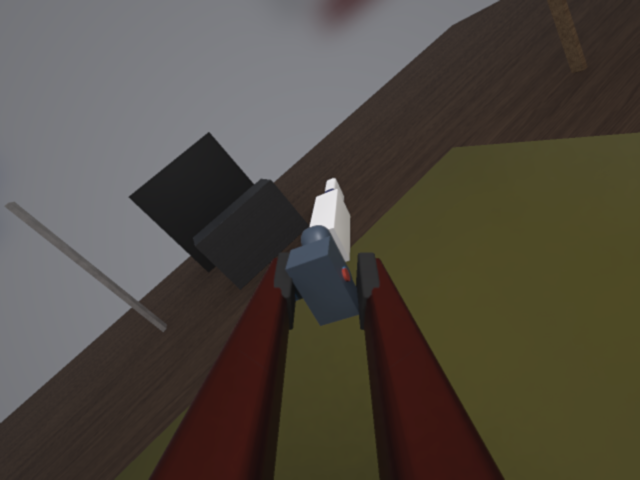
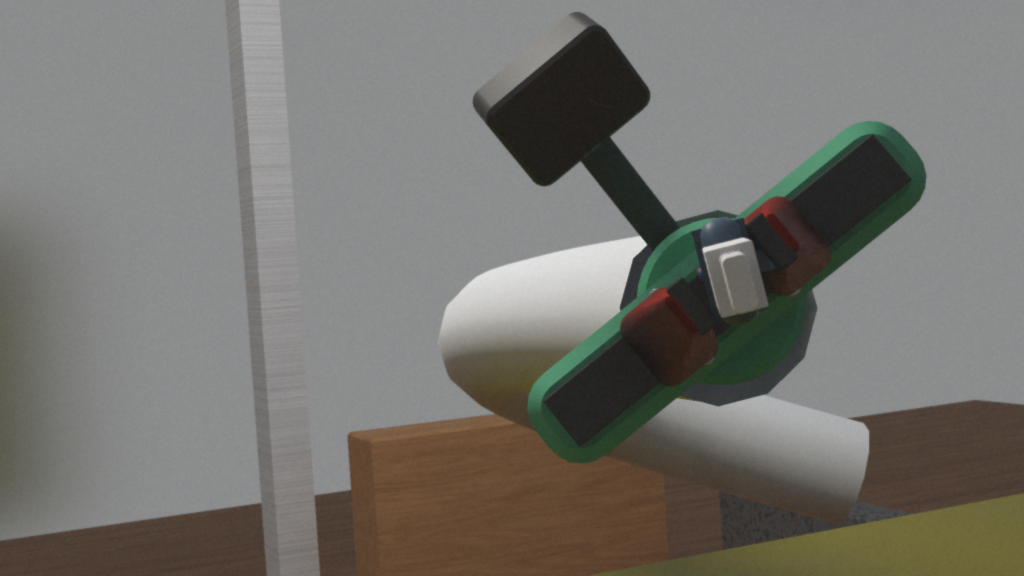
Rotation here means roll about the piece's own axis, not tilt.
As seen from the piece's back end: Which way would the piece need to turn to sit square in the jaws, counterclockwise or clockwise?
clockwise
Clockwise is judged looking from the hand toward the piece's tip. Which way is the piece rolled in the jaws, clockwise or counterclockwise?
counterclockwise
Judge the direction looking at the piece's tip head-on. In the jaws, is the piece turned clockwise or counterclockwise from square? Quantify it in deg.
25° clockwise
